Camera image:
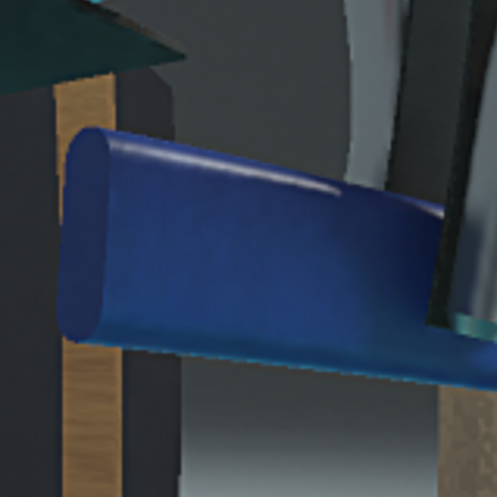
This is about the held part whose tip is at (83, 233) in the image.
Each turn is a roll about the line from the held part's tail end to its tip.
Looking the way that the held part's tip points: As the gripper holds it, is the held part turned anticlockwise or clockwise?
clockwise
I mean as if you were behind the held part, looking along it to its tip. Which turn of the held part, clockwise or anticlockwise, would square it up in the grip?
anticlockwise
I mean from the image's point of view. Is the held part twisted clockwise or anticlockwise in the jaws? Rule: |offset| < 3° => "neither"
anticlockwise
